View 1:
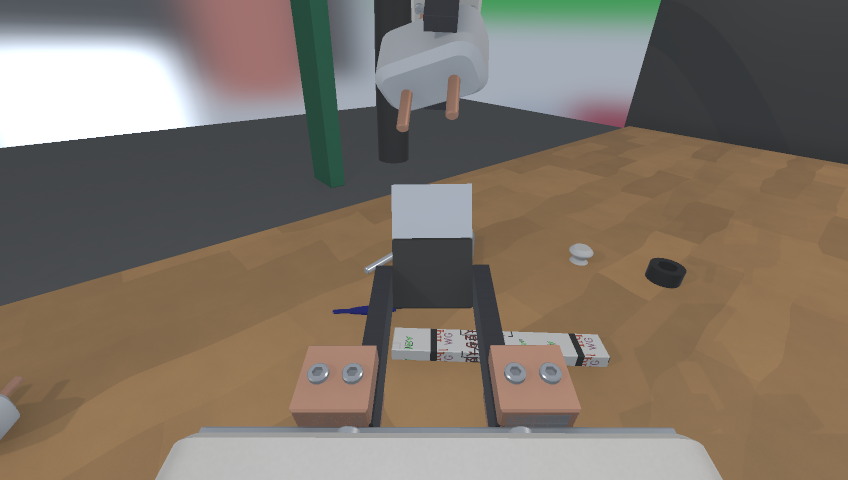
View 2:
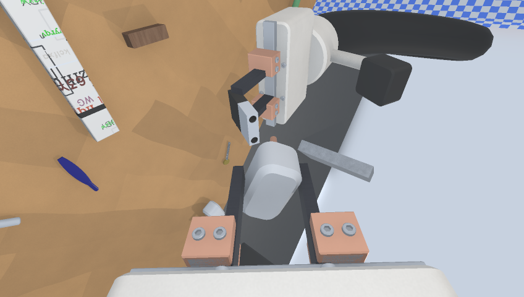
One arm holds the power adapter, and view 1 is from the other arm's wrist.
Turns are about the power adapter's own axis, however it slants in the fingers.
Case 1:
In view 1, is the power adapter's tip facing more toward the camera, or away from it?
toward
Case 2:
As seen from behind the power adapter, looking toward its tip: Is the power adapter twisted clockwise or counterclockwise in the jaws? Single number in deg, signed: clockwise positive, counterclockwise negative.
24
